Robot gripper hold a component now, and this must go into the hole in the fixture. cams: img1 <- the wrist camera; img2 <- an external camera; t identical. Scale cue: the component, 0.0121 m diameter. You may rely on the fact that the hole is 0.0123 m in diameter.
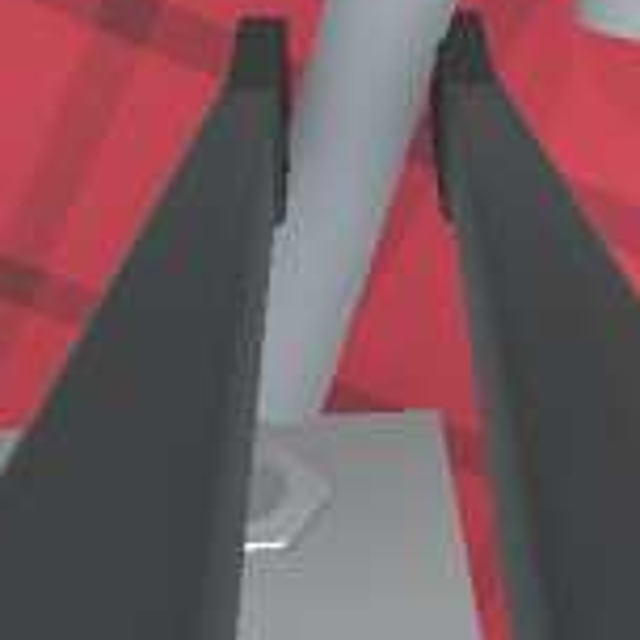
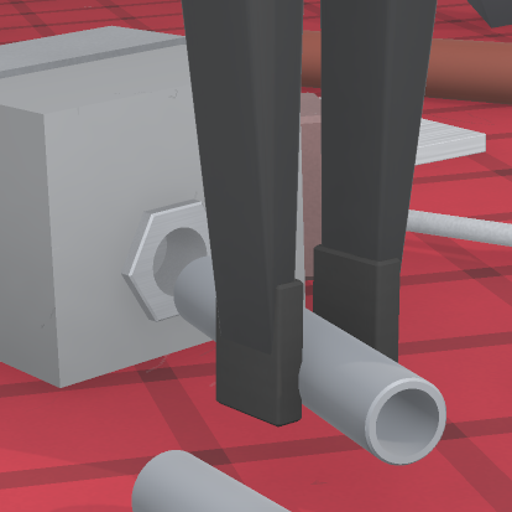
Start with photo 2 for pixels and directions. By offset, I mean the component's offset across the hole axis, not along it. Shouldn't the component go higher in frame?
Yes
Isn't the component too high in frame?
No
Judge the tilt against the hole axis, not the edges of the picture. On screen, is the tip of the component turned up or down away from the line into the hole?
up
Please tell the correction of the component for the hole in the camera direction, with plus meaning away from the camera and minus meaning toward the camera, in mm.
+4 mm
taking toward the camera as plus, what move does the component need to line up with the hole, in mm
-4 mm
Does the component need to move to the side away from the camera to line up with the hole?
Yes
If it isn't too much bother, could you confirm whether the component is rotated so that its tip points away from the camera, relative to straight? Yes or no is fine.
Yes
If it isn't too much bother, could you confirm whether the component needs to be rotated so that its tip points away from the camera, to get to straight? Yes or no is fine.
No
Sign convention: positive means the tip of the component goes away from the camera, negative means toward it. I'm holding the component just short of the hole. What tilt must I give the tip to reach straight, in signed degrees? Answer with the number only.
-16
